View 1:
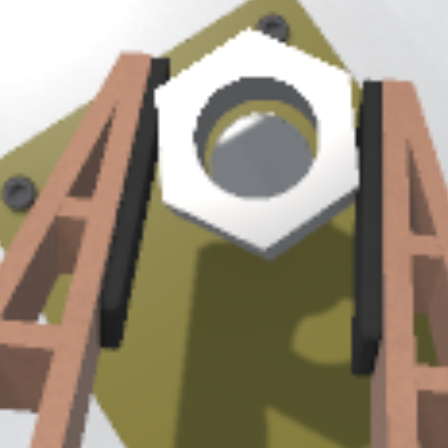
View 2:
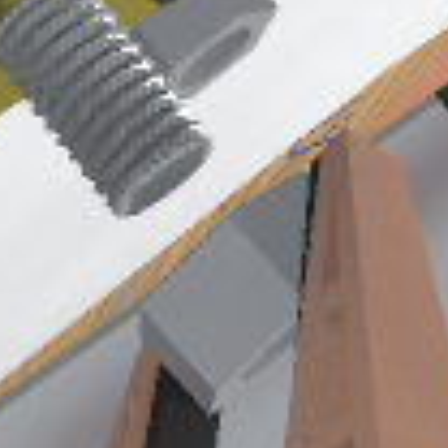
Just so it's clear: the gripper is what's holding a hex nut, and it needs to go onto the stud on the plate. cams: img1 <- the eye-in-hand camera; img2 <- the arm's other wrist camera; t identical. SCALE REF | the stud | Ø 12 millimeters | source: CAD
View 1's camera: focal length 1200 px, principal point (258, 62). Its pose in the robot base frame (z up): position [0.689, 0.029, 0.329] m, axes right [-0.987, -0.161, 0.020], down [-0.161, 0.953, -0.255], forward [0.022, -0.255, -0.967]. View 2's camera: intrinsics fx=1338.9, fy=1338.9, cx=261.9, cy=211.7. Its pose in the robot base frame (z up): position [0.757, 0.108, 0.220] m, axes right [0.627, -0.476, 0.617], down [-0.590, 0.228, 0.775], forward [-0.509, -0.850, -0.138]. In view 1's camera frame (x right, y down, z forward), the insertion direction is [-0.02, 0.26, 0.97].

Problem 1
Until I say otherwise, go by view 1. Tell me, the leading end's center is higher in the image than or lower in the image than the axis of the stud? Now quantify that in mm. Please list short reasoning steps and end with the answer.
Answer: Leading end at (263, 156), stud at (261, 163)
Gap along the axis ≈ 8.3 mm
Pushed straight on, it lands at (261, 169)
Its miss has a component of 6.0 px down in the image
Scale that way ≈ 8.76 px/mm
Offset = 6.0 / 8.76 = 0.7 mm
Final answer: 0.7 mm lower
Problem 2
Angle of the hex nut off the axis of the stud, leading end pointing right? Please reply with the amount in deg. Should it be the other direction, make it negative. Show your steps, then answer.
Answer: Leading end at (263, 156)
10 mm back along its center line: (256, 136)
If it were straight, that would be at (265, 137)
The difference has a component of 9.0 px left
At about 10.18 px/mm, that's 9.0 / 10.18 = 0.9 mm
Its rear end leans asin(0.9 / 10) = 5° that way, so its leading end points right
Final answer: 5
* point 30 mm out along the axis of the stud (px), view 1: (269, 104)
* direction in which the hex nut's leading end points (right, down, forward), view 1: [0.07, 0.26, 0.96]
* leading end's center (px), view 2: (217, 253)
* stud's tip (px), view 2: (167, 181)
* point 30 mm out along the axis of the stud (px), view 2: (370, 439)
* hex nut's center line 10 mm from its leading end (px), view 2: (290, 333)
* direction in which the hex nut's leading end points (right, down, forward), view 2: [-0.67, -0.72, 0.19]
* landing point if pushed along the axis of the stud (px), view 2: (162, 183)
